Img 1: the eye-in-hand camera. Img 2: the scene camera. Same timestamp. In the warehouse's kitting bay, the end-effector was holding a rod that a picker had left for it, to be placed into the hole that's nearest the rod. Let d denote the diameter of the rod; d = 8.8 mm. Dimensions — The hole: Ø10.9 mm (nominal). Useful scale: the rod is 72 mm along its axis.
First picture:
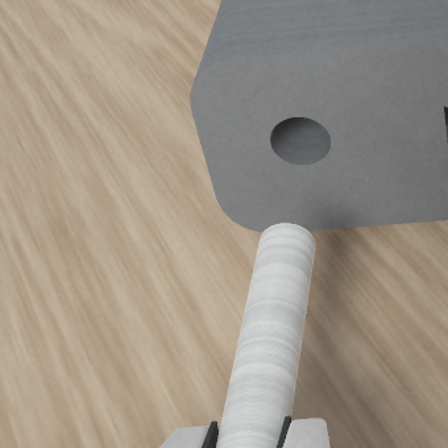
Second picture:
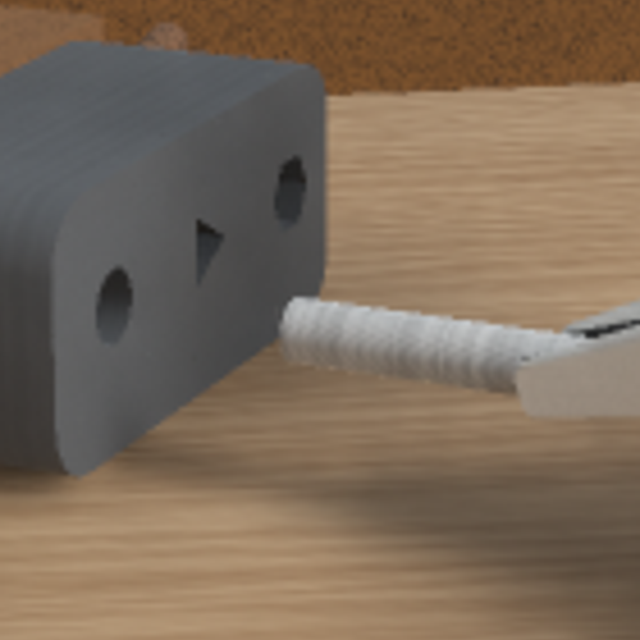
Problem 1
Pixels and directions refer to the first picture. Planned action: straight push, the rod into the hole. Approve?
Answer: Yes. It's lined up and straight, so slide it straight in.
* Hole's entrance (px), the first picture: [300, 141]
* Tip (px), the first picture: [287, 244]
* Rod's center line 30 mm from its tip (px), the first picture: [259, 401]
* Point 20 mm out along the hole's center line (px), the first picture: [287, 216]
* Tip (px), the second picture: [294, 330]
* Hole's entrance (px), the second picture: [114, 306]
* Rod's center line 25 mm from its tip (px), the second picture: [468, 355]
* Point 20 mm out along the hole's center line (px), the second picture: [247, 325]
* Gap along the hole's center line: 26.5 mm
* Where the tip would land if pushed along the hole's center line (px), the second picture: [116, 305]
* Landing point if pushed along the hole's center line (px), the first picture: [304, 141]
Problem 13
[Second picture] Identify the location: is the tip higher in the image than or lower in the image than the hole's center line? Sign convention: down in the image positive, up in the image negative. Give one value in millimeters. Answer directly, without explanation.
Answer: -0.3
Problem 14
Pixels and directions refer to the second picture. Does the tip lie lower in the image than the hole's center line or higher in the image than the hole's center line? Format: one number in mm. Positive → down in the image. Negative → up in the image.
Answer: -0.3
